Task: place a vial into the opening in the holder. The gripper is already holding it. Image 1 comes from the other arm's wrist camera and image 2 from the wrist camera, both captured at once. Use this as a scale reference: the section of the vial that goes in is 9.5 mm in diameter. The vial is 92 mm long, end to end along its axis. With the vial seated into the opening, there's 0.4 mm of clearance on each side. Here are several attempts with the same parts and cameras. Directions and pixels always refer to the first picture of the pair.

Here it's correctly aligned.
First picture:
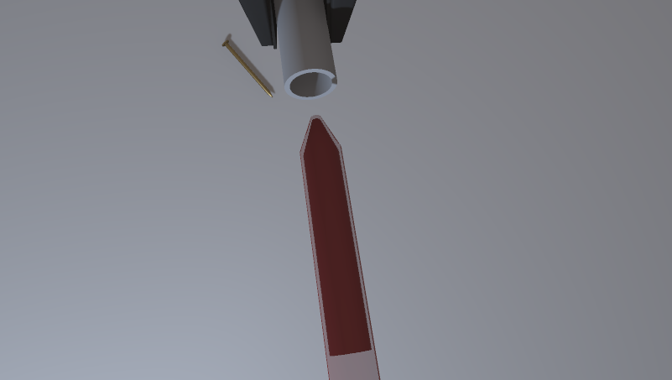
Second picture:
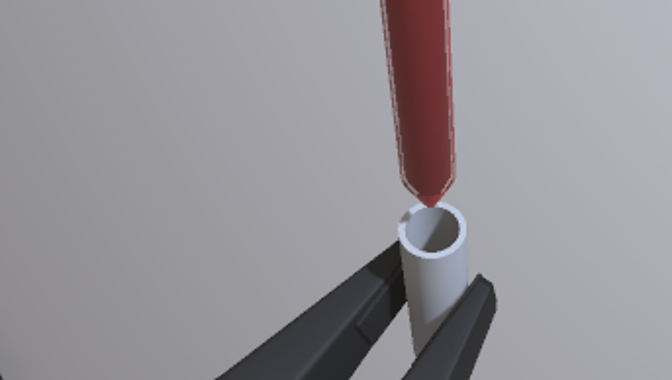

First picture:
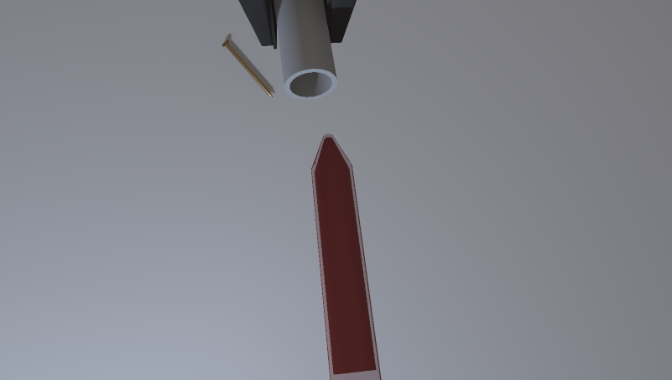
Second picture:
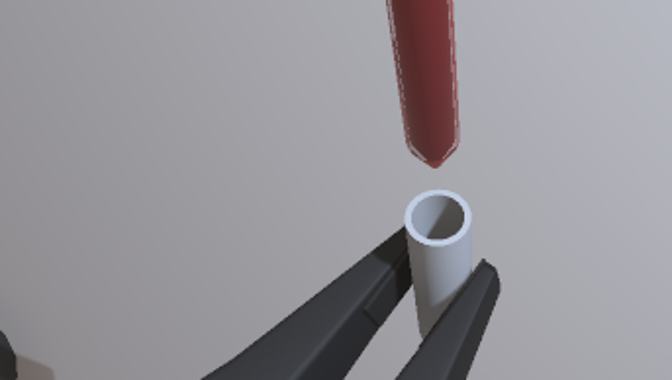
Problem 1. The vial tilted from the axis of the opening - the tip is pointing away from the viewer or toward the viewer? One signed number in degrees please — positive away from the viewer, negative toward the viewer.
4
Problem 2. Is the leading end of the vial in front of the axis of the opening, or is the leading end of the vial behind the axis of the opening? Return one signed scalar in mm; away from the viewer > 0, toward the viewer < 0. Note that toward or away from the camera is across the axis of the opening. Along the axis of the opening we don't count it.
3.3

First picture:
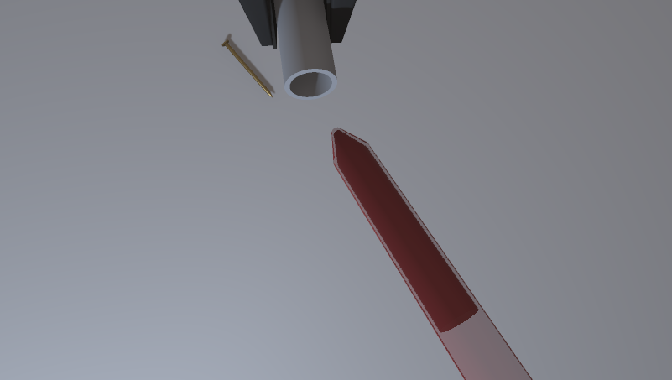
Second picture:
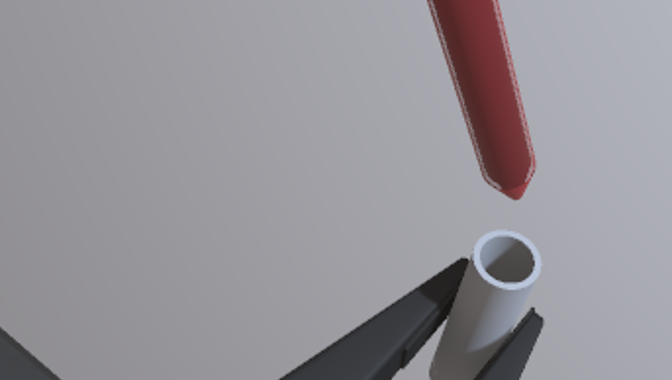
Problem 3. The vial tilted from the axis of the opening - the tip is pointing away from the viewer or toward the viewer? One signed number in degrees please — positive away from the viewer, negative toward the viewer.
13
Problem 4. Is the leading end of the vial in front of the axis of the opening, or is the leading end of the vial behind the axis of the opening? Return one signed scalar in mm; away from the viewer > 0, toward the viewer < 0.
5.9
